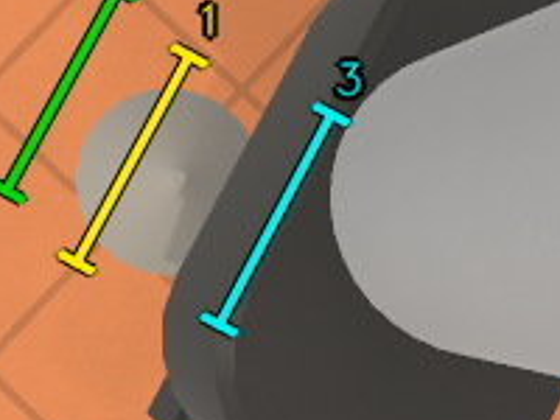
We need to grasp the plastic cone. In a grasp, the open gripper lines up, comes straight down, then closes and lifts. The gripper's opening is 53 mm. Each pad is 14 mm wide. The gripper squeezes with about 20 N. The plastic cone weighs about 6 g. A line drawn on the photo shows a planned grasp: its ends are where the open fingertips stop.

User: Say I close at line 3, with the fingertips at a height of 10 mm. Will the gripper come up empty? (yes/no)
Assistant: yes
